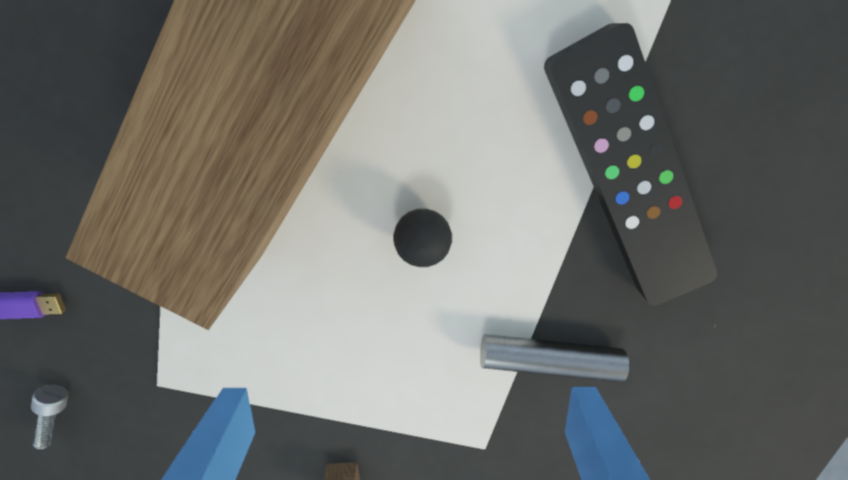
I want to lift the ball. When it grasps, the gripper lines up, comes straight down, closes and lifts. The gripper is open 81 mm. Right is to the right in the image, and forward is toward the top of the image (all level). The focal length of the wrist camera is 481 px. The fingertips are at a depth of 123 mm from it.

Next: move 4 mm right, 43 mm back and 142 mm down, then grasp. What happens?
The fingers miss it, and close on air.

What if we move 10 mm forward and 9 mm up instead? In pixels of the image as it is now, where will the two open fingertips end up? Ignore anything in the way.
(231, 406) and (584, 406)

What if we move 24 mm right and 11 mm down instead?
(351, 382) and (644, 382)
